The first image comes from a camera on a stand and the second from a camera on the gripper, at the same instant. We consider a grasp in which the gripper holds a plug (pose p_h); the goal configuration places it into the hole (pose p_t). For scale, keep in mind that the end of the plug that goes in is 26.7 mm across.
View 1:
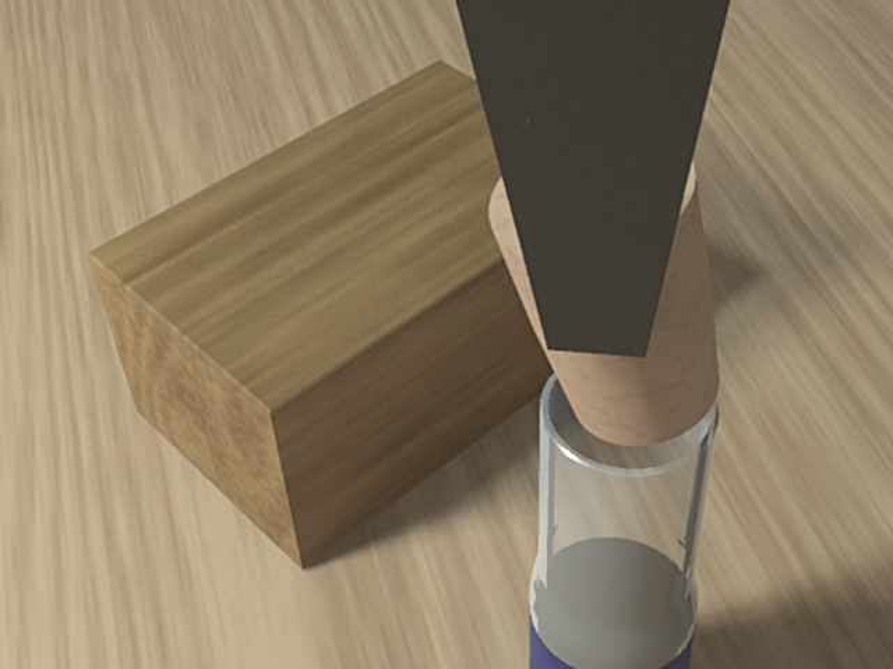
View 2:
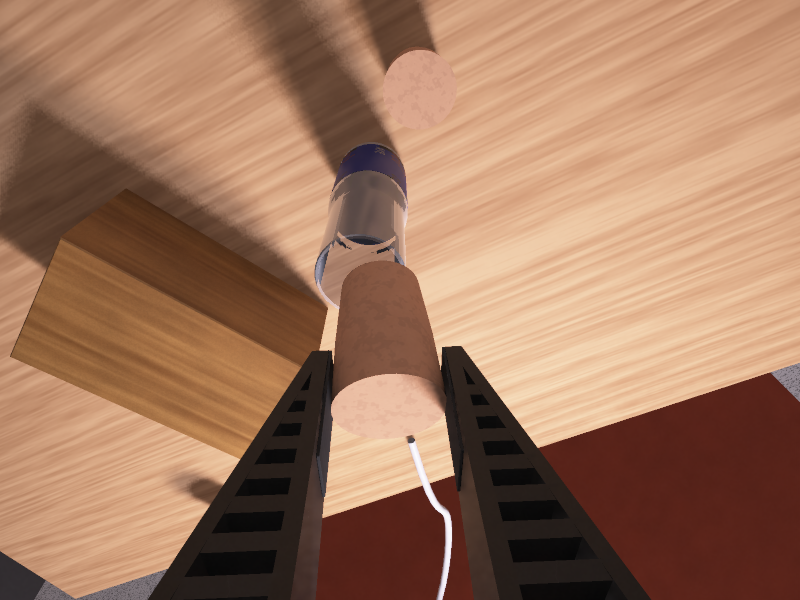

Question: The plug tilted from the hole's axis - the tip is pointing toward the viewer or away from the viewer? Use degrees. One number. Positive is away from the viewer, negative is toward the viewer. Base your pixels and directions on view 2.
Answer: -13
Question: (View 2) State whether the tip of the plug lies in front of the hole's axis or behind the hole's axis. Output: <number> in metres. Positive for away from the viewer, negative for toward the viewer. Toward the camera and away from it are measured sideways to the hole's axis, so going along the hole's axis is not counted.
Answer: -0.0029
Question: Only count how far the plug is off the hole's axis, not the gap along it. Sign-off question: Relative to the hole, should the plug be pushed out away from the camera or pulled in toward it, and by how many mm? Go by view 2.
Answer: Out away from the camera, 2.9 mm
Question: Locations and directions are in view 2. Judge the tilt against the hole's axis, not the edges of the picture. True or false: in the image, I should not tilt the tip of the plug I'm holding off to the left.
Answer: True
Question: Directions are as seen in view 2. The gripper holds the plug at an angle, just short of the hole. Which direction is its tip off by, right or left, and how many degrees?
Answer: Left, 5 degrees
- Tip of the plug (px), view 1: [644, 387]
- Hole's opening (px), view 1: [629, 406]
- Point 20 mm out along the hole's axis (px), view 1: [636, 320]
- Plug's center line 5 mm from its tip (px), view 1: [638, 366]
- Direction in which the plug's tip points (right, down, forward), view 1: [0.29, 0.66, 0.69]
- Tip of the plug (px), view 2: [380, 290]
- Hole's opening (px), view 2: [360, 277]
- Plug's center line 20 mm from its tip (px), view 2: [384, 340]
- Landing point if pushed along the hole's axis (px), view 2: [381, 270]
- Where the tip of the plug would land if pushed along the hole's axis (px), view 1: [639, 438]
